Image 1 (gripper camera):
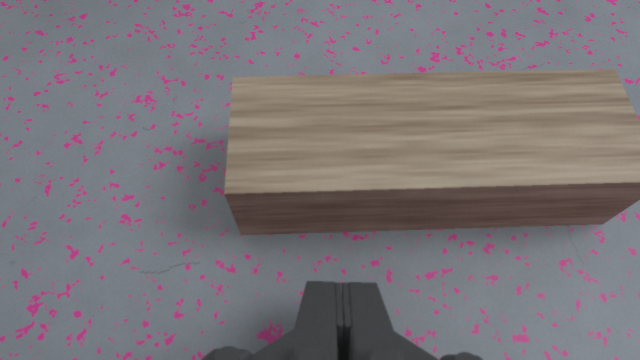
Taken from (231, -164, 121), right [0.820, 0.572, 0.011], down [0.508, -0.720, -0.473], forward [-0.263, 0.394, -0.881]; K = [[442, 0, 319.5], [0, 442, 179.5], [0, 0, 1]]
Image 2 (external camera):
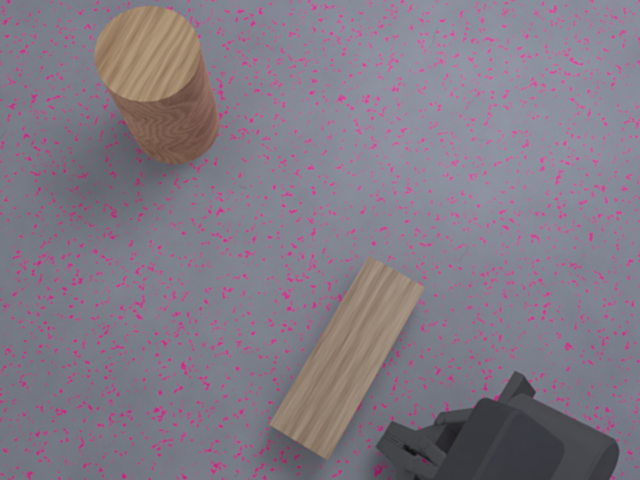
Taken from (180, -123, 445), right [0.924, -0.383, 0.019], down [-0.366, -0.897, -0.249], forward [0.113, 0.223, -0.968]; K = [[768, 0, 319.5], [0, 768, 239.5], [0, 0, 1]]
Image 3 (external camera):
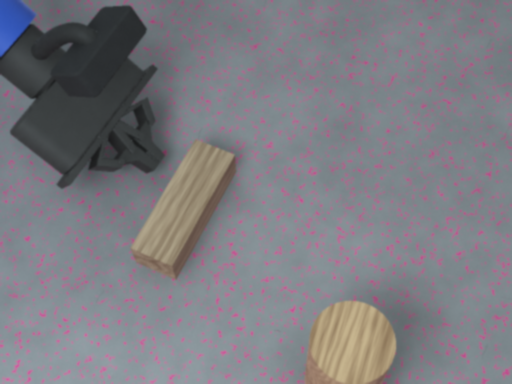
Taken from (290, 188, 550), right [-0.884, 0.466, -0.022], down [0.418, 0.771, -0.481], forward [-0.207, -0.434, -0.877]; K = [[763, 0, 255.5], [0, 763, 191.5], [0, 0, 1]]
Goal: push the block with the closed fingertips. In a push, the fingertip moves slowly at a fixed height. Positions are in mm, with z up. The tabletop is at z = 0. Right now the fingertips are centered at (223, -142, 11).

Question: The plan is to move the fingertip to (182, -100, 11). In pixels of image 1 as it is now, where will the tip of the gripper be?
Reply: (303, 116)

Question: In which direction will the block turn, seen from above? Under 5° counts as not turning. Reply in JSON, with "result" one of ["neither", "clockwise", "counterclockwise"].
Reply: {"result": "clockwise"}
